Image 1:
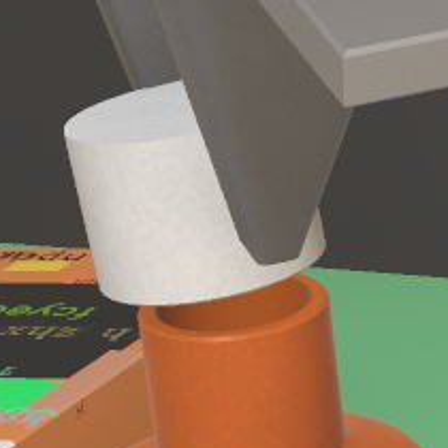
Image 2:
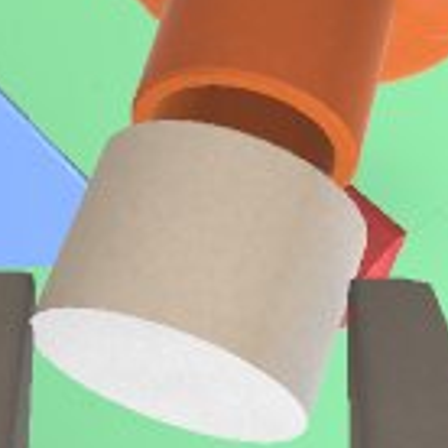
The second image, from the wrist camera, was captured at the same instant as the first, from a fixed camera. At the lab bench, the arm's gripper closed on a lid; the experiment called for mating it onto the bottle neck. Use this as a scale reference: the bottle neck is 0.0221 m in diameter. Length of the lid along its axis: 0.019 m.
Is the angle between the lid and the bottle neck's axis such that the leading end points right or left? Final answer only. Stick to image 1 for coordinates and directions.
Right

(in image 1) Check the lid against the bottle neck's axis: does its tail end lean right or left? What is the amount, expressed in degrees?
Left, 4.4°

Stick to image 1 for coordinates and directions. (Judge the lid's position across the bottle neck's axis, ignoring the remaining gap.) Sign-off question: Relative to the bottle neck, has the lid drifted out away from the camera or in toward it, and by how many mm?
In toward the camera, 1 mm

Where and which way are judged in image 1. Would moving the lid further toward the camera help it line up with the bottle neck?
No

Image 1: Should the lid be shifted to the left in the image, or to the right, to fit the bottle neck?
It should be shifted to the right.

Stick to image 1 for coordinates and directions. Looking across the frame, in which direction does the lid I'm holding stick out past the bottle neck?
To the left.

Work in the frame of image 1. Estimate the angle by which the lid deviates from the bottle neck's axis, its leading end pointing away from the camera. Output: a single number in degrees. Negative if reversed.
-3.5

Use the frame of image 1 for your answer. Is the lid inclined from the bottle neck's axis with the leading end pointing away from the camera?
No
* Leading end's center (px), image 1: (213,267)
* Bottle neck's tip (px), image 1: (233,302)
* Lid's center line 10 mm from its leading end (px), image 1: (195,183)
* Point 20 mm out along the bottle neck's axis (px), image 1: (211,136)
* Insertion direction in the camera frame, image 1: [0.06, 0.90, 0.43]
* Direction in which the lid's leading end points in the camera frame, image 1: [0.15, 0.91, 0.38]
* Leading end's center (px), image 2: (233,199)
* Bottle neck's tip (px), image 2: (242,144)
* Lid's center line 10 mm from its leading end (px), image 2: (198,291)
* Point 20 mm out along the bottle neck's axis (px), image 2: (188,331)
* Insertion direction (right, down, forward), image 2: [0.25, -0.86, 0.44]
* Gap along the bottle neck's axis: 5 mm
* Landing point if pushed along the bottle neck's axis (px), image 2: (245,156)
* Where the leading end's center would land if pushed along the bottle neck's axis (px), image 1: (218,306)
